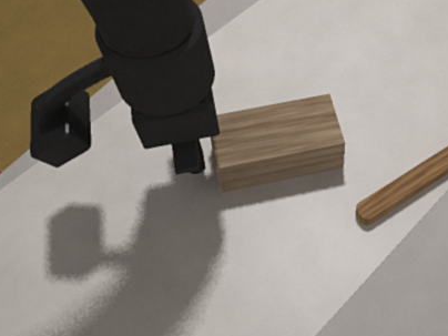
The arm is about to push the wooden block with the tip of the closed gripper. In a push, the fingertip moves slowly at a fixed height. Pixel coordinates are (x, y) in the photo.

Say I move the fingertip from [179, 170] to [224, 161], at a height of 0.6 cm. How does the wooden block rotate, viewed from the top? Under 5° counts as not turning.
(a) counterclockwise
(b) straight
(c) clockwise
b
